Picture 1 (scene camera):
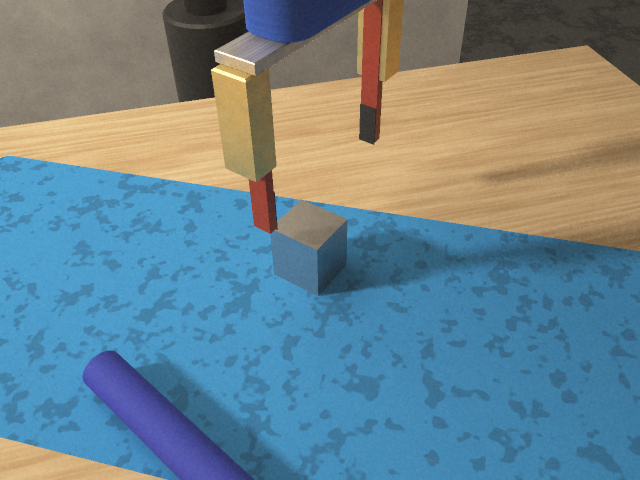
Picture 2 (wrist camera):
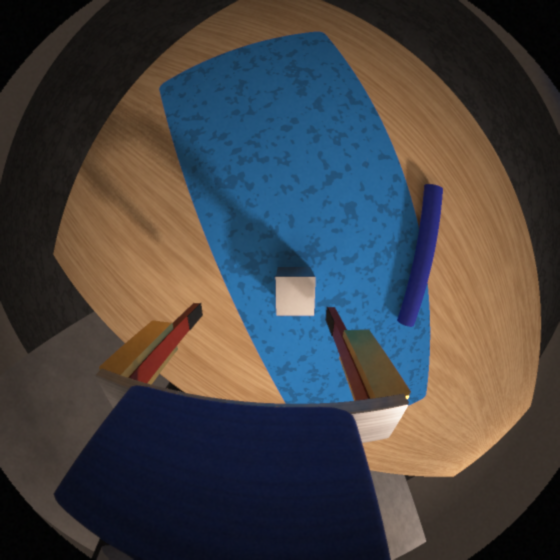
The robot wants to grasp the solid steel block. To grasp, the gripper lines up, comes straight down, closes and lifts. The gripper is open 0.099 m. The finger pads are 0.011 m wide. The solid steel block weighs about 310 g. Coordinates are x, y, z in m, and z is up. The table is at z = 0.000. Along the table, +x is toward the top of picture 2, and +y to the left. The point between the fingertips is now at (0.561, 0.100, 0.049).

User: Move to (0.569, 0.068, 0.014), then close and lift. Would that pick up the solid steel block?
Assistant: Yes.

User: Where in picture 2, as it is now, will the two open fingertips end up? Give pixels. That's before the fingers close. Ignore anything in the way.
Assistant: (247, 286) and (352, 289)

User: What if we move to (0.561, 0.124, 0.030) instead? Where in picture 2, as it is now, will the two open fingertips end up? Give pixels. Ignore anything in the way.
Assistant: (186, 299) and (294, 303)

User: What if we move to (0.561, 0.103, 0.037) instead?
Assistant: (203, 303) and (319, 307)

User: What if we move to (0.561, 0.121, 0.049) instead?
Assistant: (179, 307) and (298, 313)

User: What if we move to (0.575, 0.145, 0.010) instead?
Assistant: (175, 278) and (271, 280)

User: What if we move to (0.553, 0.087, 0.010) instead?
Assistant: (229, 300) and (330, 303)

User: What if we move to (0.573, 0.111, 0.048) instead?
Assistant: (188, 294) and (311, 298)
